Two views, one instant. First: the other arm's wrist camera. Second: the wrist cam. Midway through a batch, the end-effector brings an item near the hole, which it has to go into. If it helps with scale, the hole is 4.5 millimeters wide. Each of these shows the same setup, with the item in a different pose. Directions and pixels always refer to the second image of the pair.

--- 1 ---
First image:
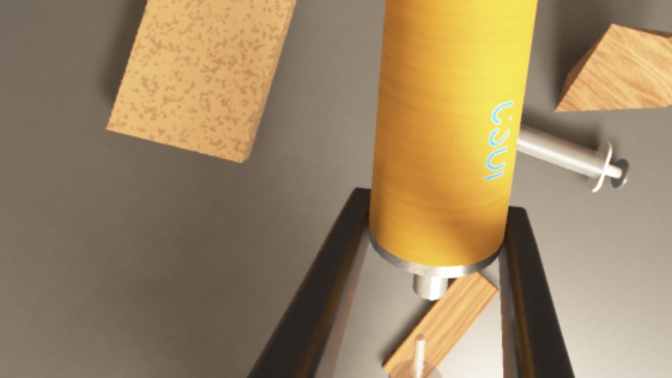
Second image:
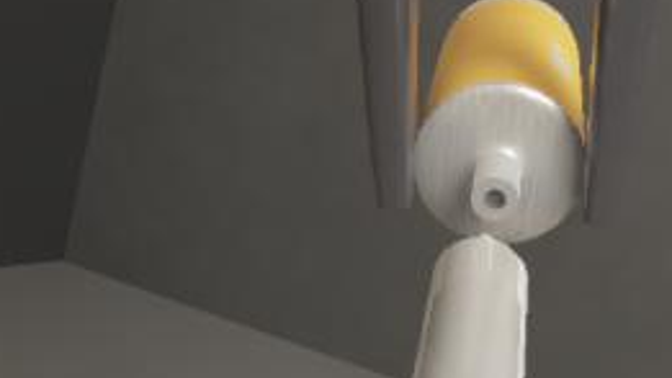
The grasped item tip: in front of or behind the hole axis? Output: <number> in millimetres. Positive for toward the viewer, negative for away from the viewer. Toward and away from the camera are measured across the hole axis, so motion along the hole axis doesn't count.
-1
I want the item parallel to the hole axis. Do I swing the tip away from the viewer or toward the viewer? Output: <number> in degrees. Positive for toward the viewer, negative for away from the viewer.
0
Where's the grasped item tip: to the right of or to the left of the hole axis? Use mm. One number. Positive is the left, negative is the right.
1
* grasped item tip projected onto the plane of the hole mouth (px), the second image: [489, 201]

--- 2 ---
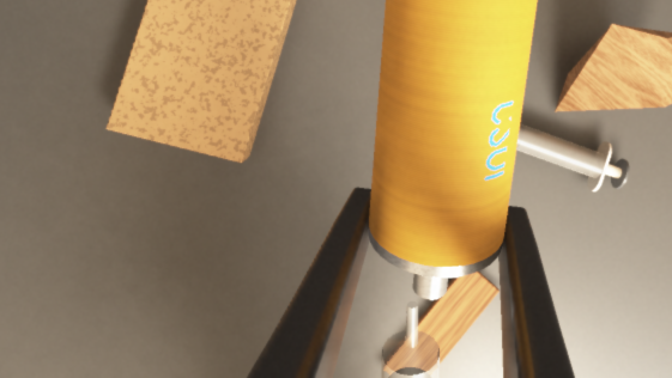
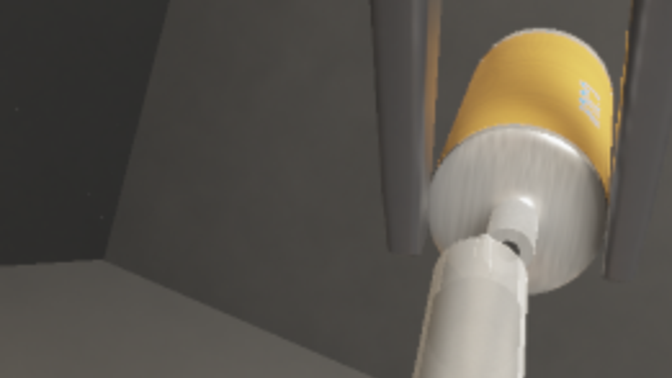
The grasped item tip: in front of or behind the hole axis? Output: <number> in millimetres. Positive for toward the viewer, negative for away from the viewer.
3
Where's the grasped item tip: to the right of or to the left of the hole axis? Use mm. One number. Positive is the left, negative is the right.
5
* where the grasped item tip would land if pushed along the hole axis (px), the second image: [486, 232]

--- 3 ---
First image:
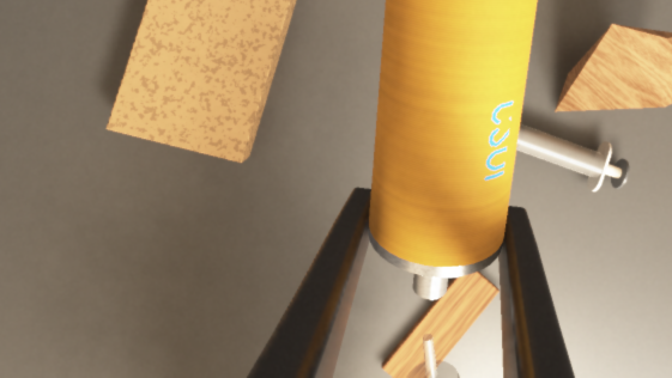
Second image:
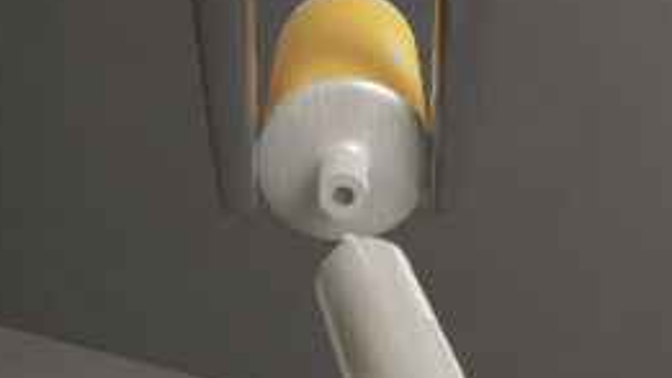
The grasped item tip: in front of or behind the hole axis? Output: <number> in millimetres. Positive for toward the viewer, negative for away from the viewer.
-1
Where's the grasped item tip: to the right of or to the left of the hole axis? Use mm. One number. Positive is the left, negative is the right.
-1
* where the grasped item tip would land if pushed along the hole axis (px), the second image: [348, 201]

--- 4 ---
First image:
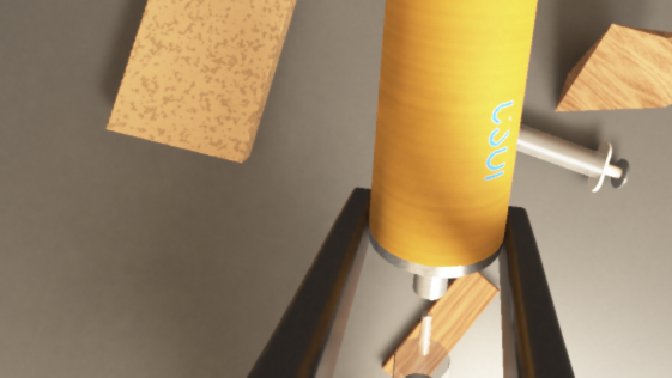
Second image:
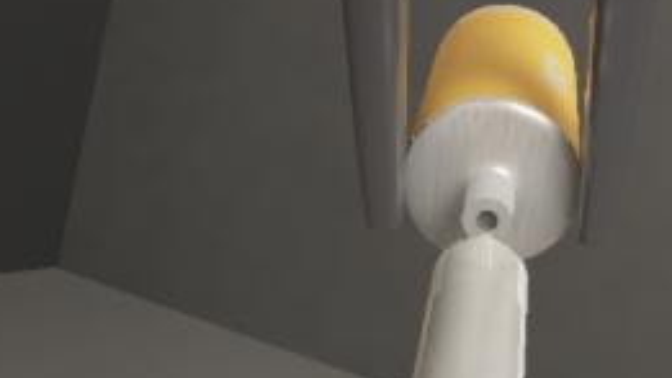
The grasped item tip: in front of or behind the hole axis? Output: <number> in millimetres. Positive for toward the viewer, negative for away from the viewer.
0
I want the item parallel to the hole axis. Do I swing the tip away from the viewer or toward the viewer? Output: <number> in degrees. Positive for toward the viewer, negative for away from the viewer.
0
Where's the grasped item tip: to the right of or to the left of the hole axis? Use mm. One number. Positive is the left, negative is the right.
0
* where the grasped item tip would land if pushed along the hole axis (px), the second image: [487, 220]
